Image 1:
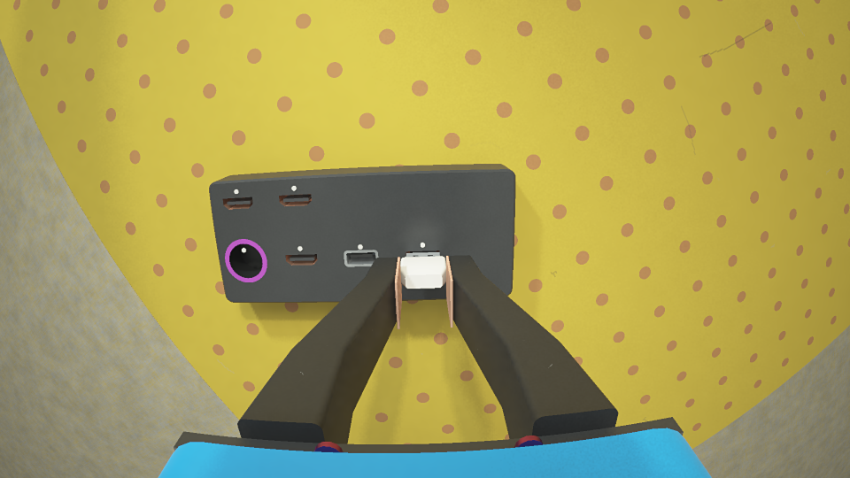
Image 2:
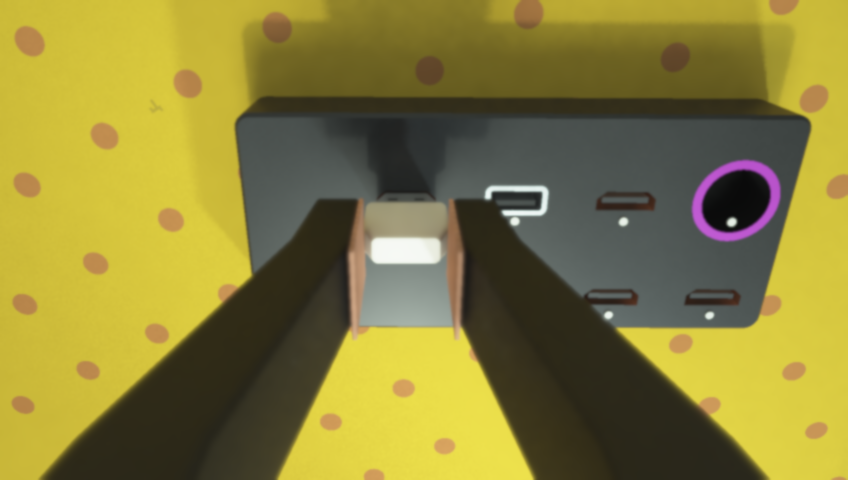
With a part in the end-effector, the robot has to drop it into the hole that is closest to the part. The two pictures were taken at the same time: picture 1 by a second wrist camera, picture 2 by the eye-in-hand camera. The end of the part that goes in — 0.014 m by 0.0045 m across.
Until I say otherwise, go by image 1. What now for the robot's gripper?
It's lined up and straight, so slide it straight in.
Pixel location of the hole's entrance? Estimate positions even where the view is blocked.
[423, 256]
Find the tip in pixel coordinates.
[423, 257]
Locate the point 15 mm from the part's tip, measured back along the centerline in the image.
[423, 269]
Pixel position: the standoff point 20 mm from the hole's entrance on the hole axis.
[423, 273]
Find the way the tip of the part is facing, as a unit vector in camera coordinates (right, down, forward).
[-0.01, -0.29, 0.96]
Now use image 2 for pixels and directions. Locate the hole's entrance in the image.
[406, 200]
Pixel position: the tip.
[406, 202]
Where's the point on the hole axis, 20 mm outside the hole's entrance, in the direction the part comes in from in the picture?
[405, 233]
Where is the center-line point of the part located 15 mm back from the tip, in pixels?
[406, 226]
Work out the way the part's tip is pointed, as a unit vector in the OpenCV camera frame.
[-0.01, -0.41, 0.91]
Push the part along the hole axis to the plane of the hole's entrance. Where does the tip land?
[406, 200]
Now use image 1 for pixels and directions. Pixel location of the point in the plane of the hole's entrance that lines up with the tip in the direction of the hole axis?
[423, 256]
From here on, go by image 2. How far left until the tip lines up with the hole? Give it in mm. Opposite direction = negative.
0
